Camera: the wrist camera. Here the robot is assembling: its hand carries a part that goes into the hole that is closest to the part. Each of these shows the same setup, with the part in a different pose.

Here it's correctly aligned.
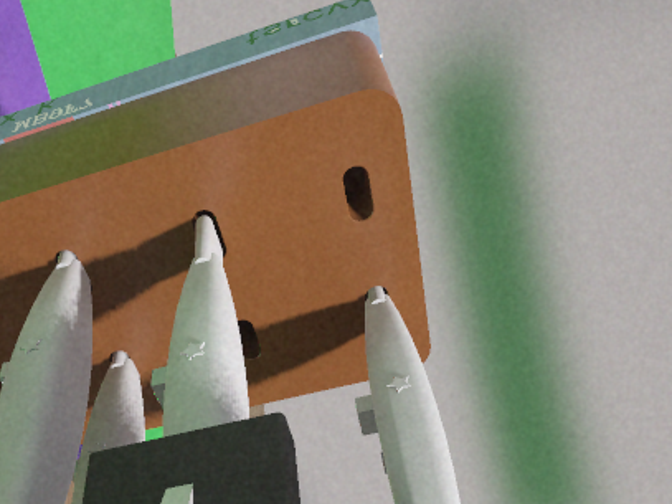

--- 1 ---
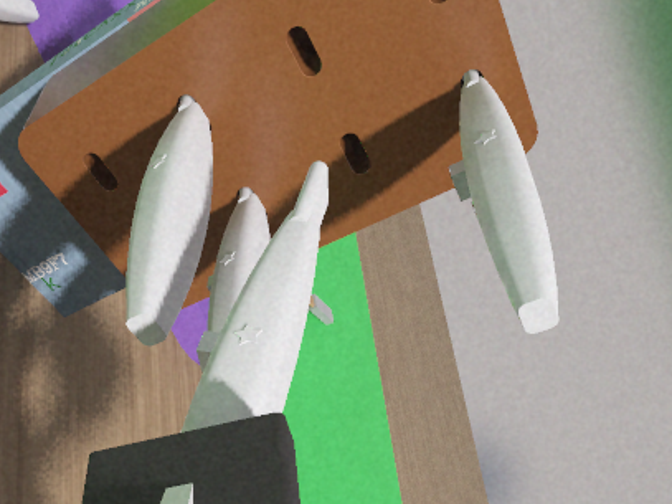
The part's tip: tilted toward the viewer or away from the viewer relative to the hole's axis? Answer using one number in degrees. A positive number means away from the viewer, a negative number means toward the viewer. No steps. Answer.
-7
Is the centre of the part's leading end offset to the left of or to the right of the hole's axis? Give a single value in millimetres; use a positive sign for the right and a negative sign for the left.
3
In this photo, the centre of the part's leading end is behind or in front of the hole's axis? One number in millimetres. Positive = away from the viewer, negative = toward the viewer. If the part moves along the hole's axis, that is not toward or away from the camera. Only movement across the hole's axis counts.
2

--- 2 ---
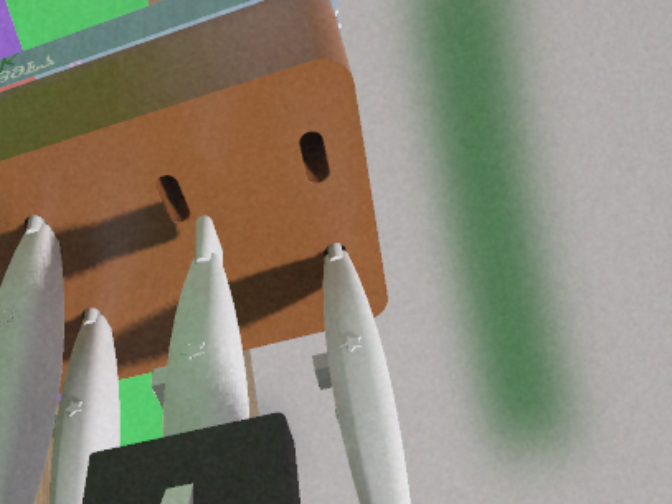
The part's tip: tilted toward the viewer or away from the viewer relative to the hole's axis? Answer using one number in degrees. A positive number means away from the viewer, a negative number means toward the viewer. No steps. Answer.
7
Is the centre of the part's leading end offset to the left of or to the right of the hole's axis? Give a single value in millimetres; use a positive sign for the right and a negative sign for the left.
7
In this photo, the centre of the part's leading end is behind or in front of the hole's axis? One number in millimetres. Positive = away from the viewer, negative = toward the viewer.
1

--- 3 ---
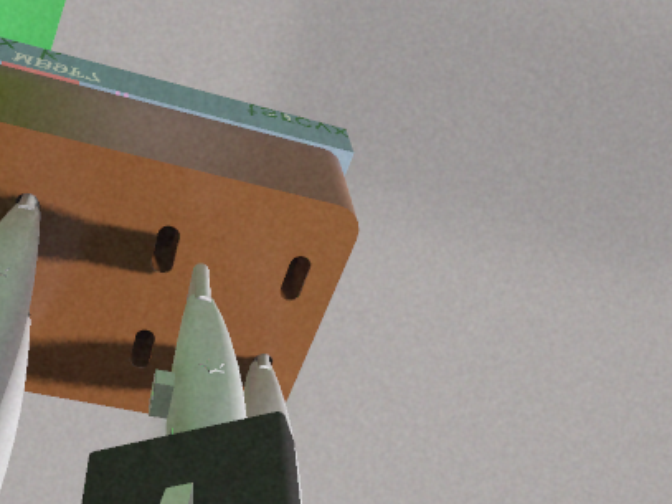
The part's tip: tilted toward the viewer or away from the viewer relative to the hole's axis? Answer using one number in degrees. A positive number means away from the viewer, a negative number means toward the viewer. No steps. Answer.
7
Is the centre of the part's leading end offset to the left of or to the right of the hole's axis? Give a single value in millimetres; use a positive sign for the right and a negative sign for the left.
7
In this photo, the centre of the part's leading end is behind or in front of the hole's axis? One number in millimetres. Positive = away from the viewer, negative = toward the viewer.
1

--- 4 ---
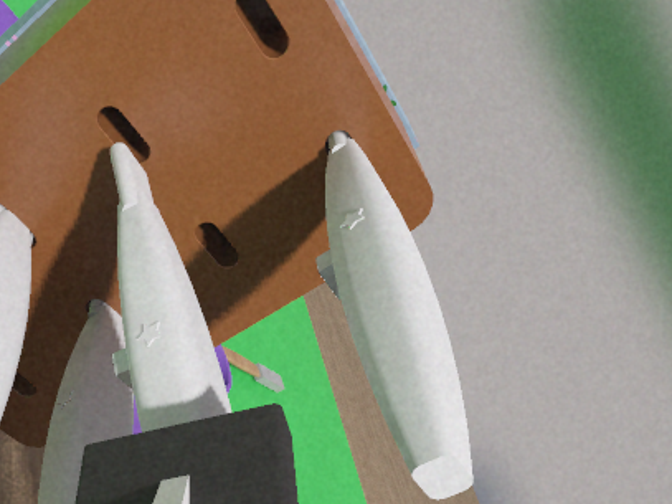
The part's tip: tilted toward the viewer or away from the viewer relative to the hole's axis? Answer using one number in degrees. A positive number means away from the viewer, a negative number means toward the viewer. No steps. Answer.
-12
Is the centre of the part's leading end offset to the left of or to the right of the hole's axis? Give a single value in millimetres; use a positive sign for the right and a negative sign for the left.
1
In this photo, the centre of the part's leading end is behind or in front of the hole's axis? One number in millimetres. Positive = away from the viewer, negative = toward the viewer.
3

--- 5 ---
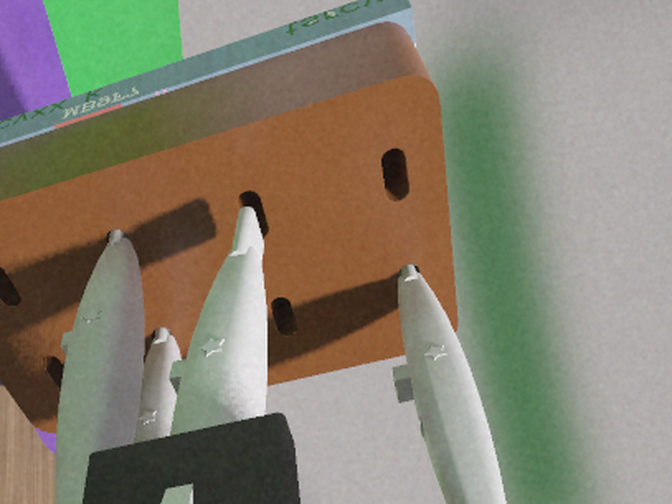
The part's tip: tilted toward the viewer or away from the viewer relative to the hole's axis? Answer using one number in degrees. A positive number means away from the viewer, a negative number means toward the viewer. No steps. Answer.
-1
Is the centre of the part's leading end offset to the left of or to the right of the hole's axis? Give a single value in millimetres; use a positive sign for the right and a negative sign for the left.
0
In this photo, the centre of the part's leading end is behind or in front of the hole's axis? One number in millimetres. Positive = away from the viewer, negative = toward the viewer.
-4

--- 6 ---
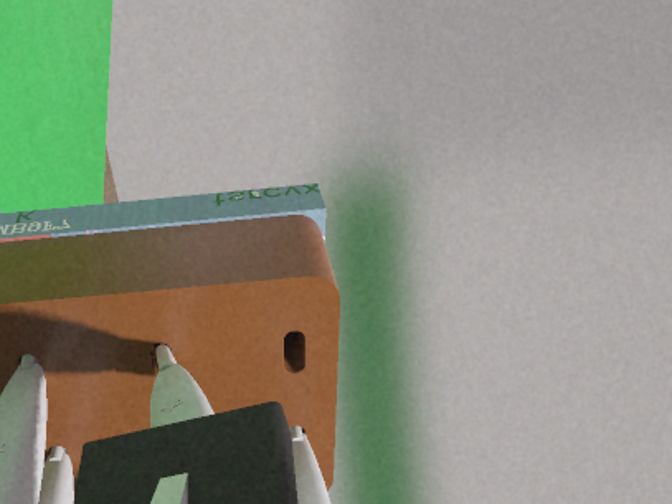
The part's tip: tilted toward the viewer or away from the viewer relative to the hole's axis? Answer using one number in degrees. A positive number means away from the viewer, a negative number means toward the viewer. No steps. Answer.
20
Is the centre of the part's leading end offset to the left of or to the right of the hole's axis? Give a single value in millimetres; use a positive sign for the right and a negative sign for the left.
1
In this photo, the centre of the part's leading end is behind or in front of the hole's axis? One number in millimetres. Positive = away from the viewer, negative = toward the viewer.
-2

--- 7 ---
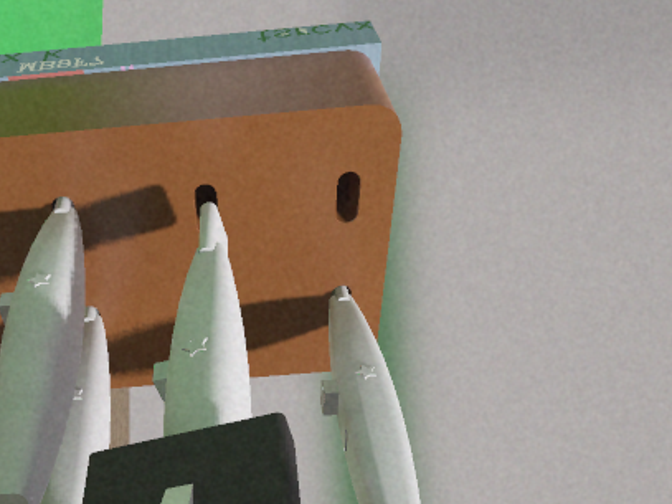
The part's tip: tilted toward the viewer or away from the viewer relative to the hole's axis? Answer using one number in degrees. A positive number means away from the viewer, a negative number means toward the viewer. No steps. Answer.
-3
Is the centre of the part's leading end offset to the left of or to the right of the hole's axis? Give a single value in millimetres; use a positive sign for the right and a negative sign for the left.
1
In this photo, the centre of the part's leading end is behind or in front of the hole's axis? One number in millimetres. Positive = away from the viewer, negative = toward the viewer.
-3
